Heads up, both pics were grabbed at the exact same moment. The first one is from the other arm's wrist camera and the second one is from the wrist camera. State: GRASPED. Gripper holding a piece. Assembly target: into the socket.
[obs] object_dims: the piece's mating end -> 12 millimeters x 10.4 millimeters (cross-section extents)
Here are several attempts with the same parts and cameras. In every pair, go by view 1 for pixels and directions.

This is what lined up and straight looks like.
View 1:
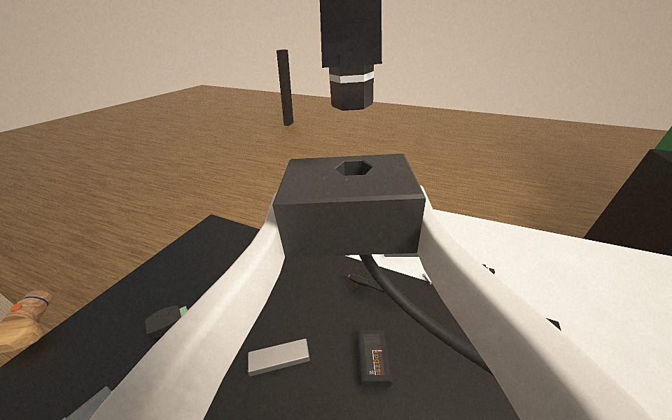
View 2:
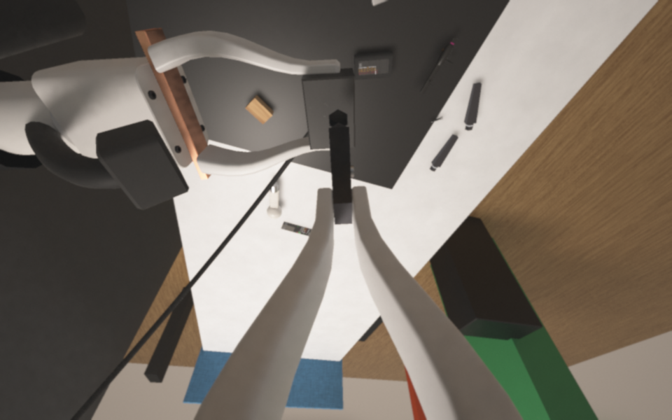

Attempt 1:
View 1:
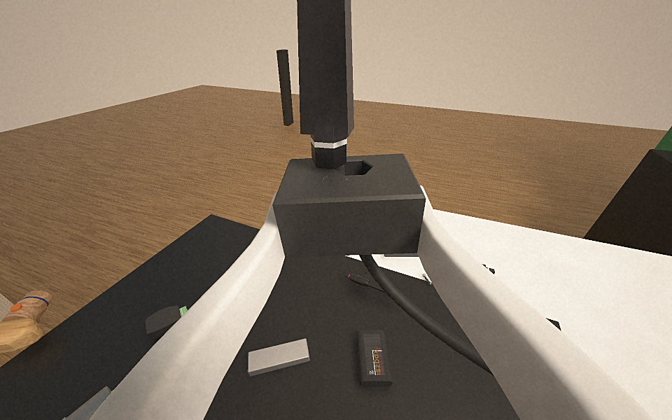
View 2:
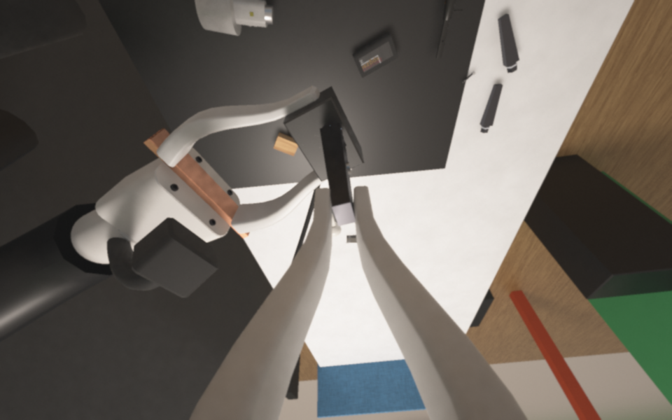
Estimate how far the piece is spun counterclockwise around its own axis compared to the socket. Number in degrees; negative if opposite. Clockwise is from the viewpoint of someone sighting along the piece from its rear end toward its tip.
-13
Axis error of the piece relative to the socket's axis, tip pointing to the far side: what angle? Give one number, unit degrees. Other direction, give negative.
-2
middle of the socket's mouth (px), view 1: [353, 167]
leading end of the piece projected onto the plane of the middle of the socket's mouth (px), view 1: [329, 165]

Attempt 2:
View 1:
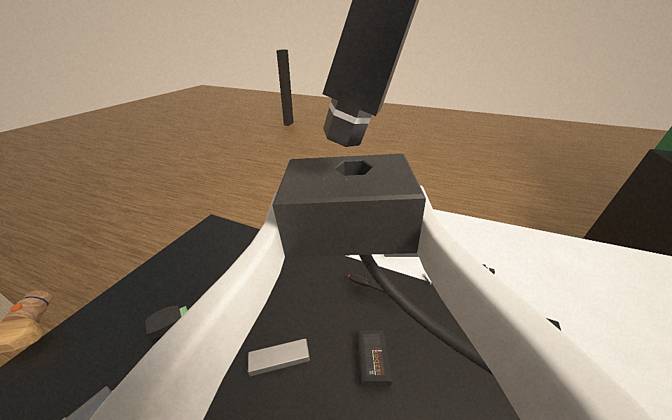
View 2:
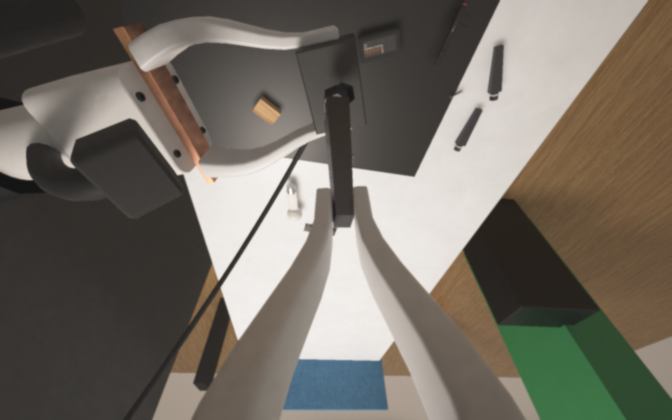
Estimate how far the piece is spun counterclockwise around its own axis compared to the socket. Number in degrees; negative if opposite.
-16
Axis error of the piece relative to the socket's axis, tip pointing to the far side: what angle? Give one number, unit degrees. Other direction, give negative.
2
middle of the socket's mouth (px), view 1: [353, 167]
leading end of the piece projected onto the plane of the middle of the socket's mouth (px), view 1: [342, 173]

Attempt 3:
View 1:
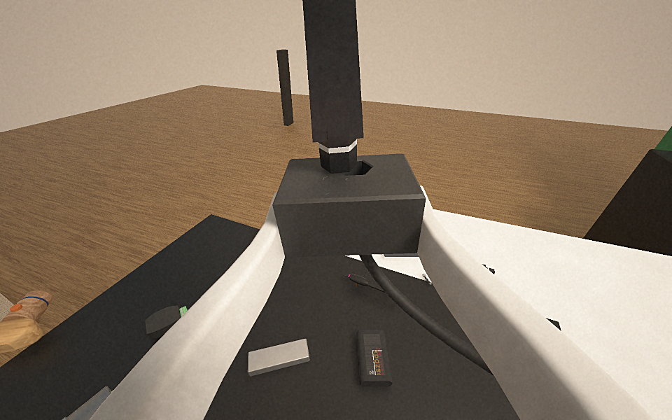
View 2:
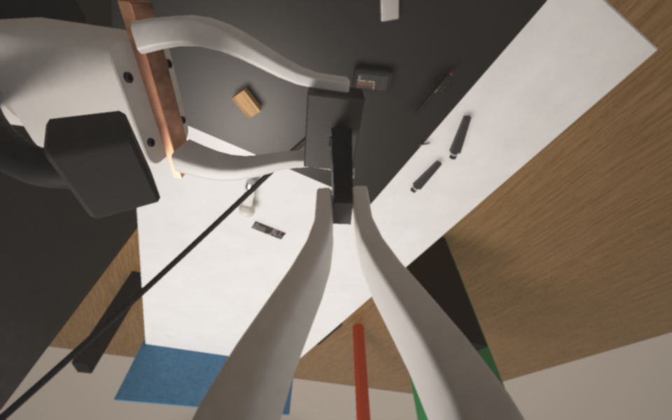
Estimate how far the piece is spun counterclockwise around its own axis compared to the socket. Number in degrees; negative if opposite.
4
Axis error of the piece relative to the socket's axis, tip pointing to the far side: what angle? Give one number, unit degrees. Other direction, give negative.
1
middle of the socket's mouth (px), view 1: [353, 167]
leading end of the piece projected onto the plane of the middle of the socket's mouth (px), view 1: [339, 167]
